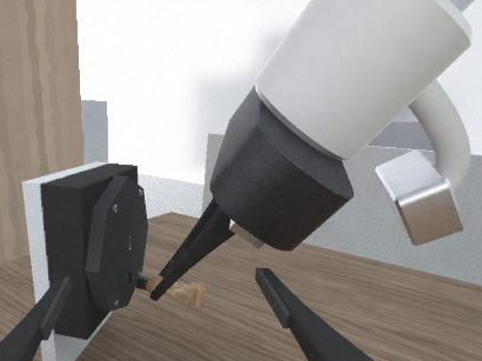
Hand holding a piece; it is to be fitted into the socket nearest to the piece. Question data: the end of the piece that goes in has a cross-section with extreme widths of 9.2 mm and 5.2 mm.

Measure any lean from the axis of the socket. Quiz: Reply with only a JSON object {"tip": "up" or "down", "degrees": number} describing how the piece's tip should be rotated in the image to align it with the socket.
{"tip": "down", "degrees": 4}

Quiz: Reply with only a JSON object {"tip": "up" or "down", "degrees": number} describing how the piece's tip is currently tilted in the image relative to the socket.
{"tip": "up", "degrees": 4}

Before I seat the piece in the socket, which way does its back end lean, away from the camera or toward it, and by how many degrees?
Away from the camera, by 6 degrees.
